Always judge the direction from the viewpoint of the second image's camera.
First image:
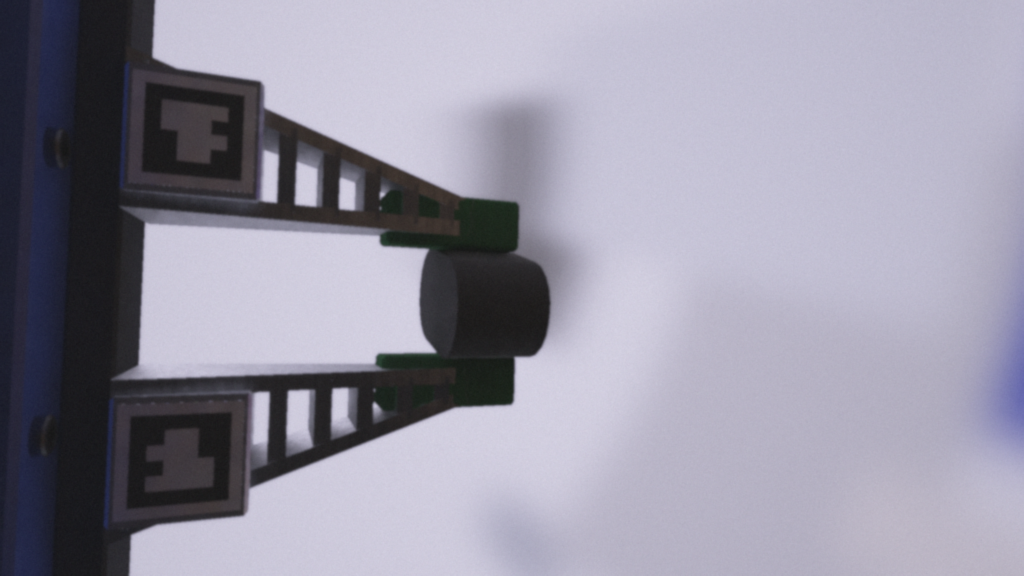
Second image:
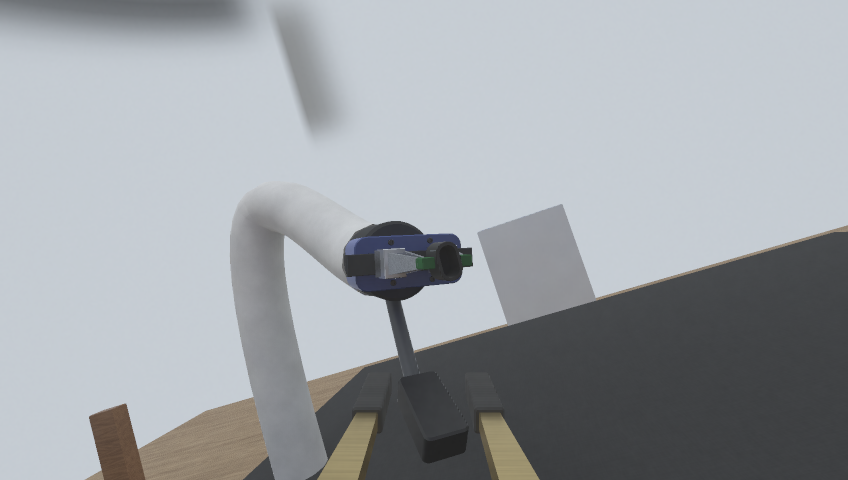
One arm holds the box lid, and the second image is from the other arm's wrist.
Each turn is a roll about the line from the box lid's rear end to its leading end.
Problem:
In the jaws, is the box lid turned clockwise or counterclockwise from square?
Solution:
counterclockwise

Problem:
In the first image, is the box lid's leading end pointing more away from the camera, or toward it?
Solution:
away

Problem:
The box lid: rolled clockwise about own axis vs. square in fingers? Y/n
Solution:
no
